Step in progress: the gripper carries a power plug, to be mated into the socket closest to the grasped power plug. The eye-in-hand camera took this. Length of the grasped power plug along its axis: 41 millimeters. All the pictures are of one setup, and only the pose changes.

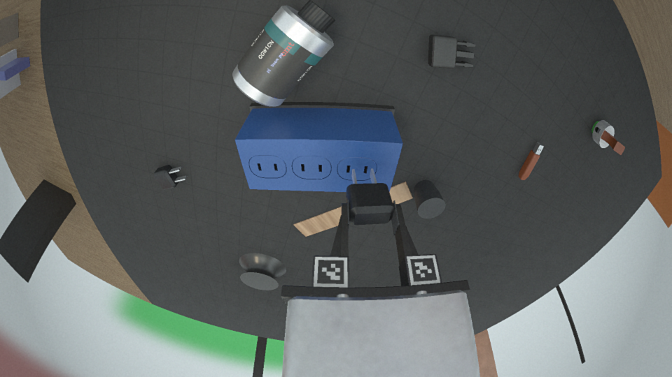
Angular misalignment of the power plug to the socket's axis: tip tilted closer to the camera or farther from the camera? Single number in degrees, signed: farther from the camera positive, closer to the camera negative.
3
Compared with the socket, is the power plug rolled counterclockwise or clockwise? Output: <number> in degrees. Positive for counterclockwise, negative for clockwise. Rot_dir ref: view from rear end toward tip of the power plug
1
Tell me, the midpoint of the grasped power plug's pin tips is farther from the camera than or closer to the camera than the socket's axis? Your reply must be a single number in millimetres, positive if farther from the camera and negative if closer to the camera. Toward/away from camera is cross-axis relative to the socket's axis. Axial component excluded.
-6
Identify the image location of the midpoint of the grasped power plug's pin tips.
(362, 172)
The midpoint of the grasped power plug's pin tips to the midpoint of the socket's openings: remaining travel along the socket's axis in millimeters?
10 mm

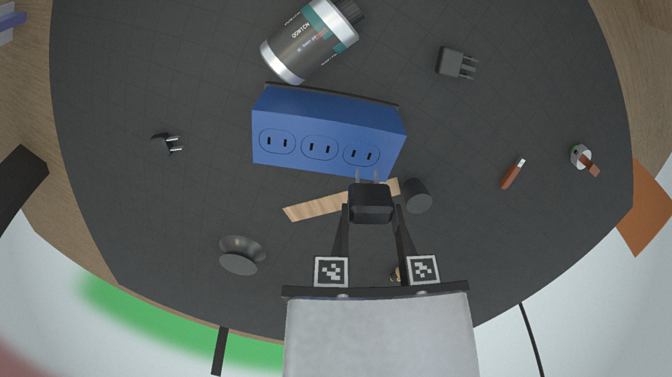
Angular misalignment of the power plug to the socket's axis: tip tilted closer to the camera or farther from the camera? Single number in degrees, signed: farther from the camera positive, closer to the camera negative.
3
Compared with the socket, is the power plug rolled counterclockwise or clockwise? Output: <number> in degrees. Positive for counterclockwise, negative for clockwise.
10
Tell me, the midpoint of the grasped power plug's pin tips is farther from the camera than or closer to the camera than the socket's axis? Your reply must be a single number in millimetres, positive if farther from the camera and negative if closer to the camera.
-6
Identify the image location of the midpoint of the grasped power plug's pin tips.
(366, 172)
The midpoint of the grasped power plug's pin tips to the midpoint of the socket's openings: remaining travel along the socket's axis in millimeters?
27 mm

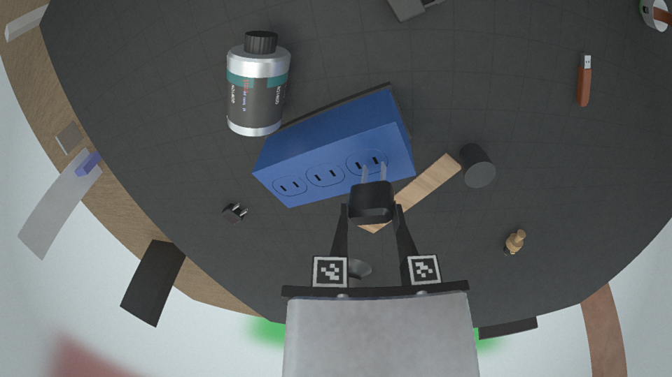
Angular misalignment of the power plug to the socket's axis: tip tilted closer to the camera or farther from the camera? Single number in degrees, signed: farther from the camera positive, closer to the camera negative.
-4
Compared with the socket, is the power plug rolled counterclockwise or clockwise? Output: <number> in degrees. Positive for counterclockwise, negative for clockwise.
-1
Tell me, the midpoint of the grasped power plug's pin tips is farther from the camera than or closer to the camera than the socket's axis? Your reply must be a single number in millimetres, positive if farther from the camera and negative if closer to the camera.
-2
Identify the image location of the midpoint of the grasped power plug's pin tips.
(374, 165)
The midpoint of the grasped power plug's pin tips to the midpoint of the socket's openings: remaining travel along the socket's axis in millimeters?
5 mm

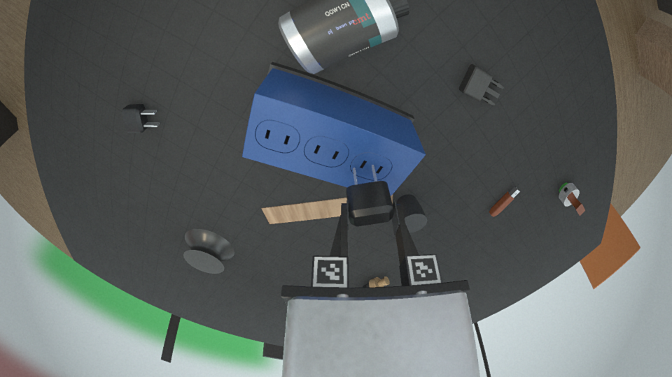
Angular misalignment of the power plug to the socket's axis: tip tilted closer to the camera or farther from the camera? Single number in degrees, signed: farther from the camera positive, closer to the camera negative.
-2
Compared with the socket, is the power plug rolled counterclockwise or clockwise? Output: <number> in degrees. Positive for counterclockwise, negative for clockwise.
33
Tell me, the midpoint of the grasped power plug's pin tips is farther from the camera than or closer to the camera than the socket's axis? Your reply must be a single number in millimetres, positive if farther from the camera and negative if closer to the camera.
-1
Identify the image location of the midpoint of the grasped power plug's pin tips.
(363, 169)
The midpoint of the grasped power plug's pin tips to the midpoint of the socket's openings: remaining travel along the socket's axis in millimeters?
3 mm

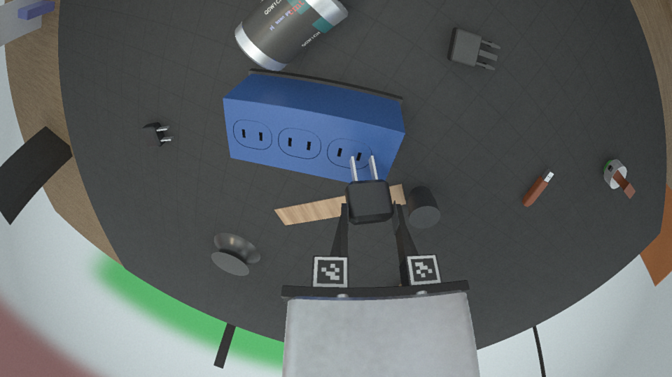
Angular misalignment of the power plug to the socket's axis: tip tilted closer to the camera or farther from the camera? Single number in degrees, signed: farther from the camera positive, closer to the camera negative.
-26
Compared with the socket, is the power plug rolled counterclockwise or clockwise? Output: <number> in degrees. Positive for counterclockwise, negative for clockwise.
2
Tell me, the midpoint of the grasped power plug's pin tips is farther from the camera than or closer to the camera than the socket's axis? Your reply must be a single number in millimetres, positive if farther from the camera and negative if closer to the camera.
-1
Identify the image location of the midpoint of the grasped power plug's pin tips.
(361, 157)
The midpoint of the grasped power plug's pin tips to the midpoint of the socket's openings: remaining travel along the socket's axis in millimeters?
3 mm

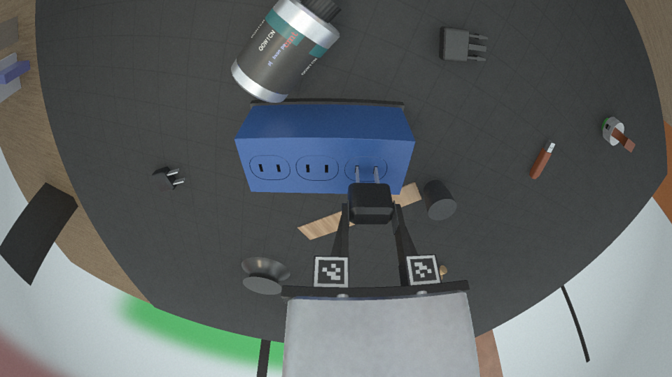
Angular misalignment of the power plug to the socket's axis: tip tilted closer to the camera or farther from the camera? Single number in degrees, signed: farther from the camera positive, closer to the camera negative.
0
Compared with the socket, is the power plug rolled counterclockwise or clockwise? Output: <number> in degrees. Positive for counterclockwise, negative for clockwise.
0
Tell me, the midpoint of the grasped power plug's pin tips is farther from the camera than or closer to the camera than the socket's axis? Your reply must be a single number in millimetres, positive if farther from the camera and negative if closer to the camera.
0
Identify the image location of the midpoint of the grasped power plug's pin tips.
(366, 169)
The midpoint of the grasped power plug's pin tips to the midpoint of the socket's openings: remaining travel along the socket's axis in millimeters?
0 mm

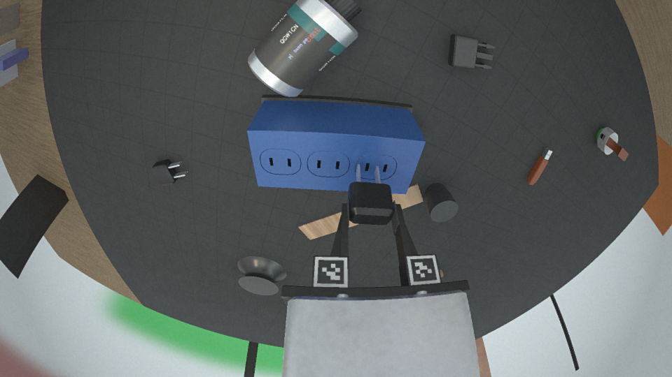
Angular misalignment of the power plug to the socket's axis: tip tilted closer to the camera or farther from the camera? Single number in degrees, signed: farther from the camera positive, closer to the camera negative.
-4
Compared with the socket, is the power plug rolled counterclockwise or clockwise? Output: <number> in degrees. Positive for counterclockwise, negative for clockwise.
-1
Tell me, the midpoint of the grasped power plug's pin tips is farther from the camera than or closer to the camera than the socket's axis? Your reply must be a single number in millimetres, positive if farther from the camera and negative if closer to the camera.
-4
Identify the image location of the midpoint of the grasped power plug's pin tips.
(367, 168)
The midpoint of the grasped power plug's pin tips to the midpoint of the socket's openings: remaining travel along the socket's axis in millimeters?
3 mm

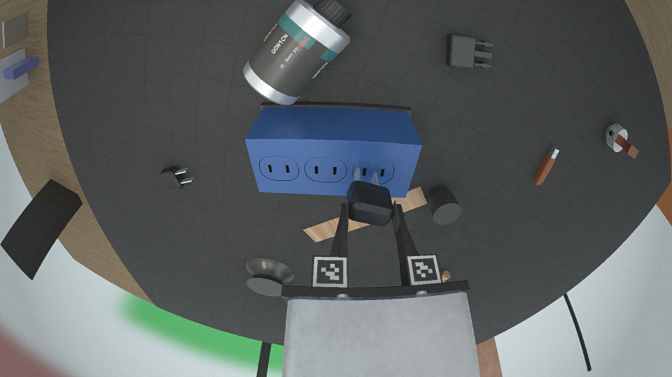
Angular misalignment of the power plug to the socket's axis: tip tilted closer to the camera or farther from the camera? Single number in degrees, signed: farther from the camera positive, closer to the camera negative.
4
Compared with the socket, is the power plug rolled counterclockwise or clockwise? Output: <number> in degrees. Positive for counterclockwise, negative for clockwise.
-17
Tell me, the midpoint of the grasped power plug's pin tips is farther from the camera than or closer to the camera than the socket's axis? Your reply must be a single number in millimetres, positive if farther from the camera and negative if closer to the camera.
-1
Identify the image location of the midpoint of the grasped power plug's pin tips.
(365, 173)
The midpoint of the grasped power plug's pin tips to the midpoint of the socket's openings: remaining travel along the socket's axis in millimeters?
1 mm
